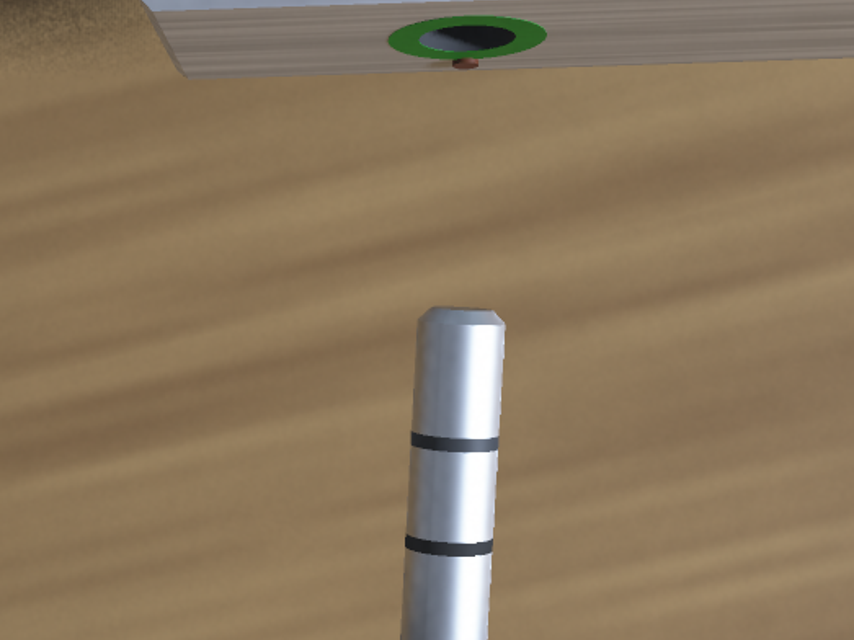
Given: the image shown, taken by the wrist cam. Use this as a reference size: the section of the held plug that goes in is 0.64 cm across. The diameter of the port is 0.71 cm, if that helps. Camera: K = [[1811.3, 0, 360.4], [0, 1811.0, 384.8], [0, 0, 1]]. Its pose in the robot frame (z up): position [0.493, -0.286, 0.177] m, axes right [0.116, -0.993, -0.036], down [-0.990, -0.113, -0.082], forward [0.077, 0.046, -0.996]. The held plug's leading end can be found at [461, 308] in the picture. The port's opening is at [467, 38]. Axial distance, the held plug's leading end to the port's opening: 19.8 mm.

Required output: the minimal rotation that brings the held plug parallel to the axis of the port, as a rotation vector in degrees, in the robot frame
[-1, 10, 5]
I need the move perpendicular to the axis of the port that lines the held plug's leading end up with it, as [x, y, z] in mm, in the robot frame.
[0.1, -0.9, 0.2]
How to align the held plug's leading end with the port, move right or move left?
right
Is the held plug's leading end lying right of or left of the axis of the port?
left
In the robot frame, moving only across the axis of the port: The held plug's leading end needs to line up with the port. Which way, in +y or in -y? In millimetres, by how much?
-y, 0.9 mm
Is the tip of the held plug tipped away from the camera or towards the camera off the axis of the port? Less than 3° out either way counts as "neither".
towards
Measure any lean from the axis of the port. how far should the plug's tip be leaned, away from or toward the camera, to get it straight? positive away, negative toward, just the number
+10.4°
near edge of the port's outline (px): [467, 24]
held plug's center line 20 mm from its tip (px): [446, 581]
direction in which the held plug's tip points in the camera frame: [0.05, -0.99, -0.10]
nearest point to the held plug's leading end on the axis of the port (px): [475, 307]
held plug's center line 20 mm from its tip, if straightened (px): [469, 588]
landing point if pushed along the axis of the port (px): [454, 39]
